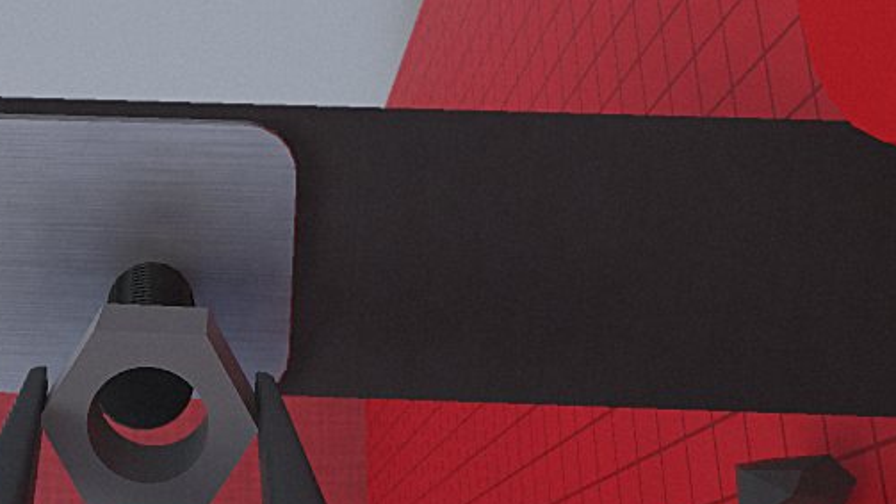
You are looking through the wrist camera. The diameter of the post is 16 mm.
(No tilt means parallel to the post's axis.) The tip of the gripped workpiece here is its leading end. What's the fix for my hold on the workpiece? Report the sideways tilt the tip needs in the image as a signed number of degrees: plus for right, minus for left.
-2°
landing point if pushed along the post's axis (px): (155, 374)
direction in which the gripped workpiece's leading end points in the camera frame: [0.07, -0.15, 0.99]
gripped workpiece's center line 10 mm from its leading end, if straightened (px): (151, 417)
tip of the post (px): (142, 382)
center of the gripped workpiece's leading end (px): (153, 391)
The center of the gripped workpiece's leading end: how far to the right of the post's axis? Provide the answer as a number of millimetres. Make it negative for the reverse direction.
2
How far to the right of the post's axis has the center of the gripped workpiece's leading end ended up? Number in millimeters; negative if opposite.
2
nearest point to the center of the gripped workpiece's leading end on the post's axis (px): (140, 399)
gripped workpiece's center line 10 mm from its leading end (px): (149, 416)
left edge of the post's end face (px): (94, 377)
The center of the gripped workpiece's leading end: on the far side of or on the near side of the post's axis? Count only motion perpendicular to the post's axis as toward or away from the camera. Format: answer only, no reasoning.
near side
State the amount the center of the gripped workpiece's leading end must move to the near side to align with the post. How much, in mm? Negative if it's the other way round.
-1
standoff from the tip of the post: 7 mm
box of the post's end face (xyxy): [94, 336, 191, 428]
